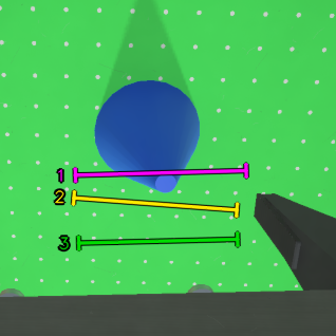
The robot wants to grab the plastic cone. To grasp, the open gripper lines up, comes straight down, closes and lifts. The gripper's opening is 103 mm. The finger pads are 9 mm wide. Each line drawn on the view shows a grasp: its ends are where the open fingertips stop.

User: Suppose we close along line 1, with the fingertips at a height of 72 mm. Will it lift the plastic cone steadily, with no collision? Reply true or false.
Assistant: true
